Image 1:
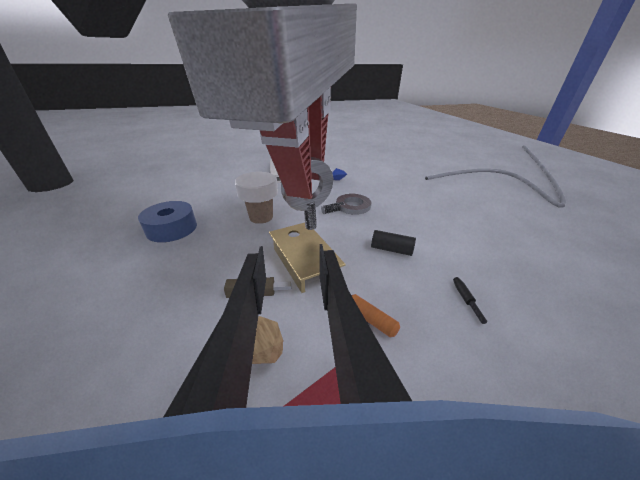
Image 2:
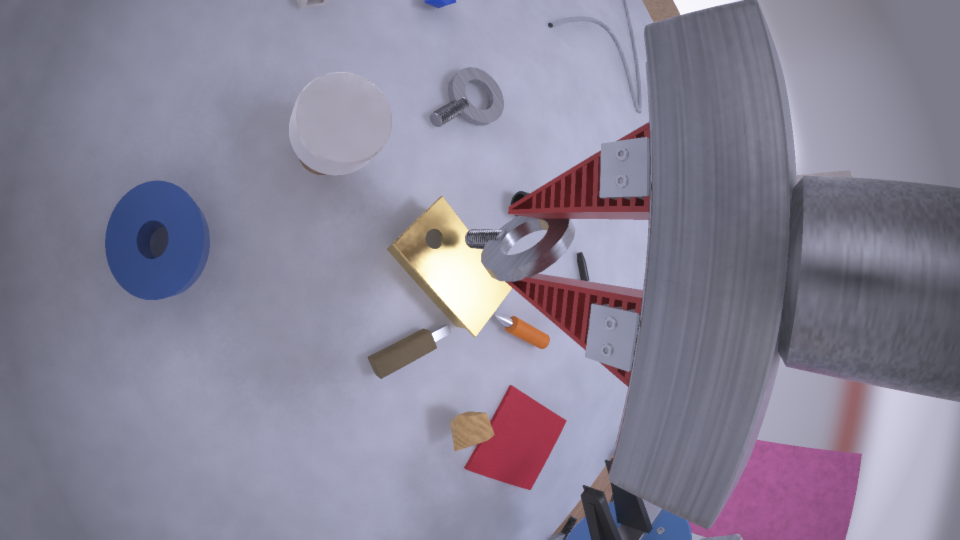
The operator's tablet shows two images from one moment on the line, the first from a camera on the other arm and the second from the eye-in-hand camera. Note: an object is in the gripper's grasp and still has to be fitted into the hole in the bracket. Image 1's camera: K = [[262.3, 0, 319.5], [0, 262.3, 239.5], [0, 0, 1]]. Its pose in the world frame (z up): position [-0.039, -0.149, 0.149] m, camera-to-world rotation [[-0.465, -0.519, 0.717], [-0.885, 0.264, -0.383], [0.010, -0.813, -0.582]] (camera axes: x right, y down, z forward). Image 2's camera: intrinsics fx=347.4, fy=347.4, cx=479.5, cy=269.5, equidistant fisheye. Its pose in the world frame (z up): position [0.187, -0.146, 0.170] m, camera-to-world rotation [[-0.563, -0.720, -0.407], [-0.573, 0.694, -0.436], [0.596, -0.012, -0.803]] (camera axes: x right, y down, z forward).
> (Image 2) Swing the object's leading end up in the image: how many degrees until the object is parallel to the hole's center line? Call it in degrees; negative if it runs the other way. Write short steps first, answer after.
Leading end at (472, 238)
50 mm back along its center line: (545, 243)
If it were straight, that would be at (546, 228)
The difference has a component of 14.4 px down in the image
At about 2.56 px/mm, that's 14.4 / 2.56 = 5.6 mm
Its rear end leans asin(5.6 / 50) = 6° that way, so its leading end points up in the image
Final answer: -6
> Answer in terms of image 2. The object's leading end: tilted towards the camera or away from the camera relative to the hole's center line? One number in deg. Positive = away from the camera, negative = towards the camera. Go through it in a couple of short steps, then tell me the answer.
If it were straight, the object would be seen about 36° from end-on
It's seen about 34° from end-on
Its rear end leans 36 - 34 = 2° towards the camera, so its leading end points away from the camera
Final answer: 2
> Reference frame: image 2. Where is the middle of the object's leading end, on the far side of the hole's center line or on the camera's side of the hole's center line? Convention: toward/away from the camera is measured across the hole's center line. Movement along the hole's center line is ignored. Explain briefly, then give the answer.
Image 2: leading end at (472, 238), hole at (434, 238)
Image 1: leading end at (311, 226), hole at (293, 233)
Let g be the gap along the axis, d the offset away from image 2's camera, and s the offset downward in image 2
s ≈ 2.9 mm
In image 2 it looks 18.7 mm out along the axis: 0.49 g + 0.87 d - 0.01 s = 18.7
In image 1 it looks 5.1 mm out along the axis: 0.83 g - 0.12 d - 0.55 s = 5.1
Solving: g = 10.3 mm, d = 15.7 mm
Final answer: far side
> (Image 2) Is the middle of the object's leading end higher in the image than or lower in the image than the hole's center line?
lower
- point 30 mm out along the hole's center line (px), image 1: (292, 203)
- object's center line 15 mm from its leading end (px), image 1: (309, 212)
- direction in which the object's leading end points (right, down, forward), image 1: [0.04, 0.74, 0.67]
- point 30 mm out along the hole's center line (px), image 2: (468, 232)
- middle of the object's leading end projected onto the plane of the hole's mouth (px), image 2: (461, 240)
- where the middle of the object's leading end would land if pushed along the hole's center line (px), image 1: (311, 236)
